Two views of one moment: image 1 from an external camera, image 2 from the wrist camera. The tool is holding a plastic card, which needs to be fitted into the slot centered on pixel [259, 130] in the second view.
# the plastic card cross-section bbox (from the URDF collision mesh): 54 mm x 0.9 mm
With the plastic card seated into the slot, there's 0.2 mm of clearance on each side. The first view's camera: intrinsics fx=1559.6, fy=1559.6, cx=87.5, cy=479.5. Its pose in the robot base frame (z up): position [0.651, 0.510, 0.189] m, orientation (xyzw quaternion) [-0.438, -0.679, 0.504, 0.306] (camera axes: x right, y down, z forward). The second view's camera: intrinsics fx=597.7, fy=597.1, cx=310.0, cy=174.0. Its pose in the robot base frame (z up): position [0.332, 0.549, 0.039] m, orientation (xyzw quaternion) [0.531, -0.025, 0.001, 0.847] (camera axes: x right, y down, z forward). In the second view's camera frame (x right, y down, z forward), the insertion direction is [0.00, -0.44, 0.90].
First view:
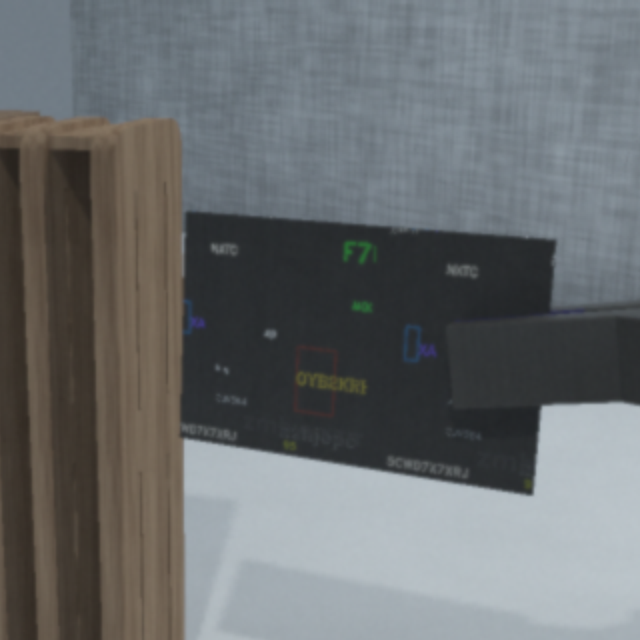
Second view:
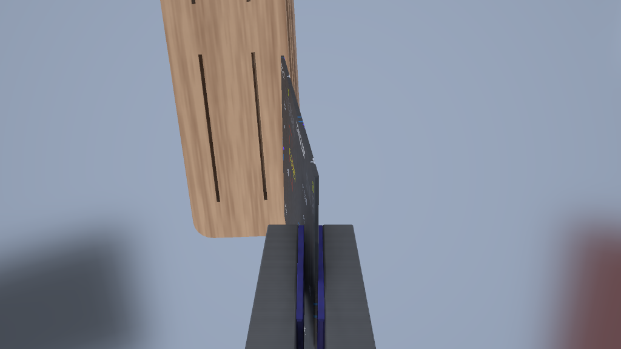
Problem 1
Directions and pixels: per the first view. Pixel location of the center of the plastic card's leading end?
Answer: (182, 326)
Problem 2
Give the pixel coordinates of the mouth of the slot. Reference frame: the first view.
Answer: (137, 303)
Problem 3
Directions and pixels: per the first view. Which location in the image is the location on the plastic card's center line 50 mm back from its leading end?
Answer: (381, 350)
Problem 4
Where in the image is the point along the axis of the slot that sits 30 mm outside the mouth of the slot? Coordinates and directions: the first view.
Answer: (253, 311)
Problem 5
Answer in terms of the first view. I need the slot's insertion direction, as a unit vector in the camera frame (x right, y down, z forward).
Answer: [-0.89, -0.12, 0.44]
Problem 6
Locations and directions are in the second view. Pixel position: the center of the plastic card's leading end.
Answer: (284, 139)
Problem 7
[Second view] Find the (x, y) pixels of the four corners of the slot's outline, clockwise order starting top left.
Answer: (251, 55), (255, 55), (267, 197), (263, 197)
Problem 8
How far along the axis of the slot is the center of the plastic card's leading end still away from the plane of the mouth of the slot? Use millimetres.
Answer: 15.9 mm
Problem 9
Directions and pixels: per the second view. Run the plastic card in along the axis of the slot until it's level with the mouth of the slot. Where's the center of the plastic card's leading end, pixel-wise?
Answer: (285, 121)
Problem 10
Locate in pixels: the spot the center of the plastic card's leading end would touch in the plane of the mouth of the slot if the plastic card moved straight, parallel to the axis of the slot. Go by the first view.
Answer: (121, 321)
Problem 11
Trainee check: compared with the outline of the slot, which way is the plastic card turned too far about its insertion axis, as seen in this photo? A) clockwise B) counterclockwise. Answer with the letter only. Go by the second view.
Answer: A
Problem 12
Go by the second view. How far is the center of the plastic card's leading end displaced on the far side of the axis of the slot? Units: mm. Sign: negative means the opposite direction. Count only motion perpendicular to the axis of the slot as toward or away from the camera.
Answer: -4.6
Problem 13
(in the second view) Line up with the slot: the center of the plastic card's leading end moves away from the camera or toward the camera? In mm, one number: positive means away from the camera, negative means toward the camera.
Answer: 4.6
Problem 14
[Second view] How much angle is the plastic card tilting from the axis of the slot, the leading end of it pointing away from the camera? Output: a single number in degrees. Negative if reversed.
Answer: 2
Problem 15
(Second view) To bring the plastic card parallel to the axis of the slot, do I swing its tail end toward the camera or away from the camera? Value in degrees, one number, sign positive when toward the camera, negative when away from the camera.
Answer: -2
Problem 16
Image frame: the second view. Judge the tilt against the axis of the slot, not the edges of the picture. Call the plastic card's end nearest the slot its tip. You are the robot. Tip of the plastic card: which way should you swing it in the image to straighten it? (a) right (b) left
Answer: a
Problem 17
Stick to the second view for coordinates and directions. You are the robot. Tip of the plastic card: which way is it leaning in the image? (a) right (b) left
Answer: b
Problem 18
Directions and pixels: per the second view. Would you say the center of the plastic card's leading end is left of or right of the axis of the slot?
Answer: Right
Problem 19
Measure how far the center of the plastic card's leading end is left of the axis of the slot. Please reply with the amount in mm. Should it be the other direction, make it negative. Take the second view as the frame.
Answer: -8.4
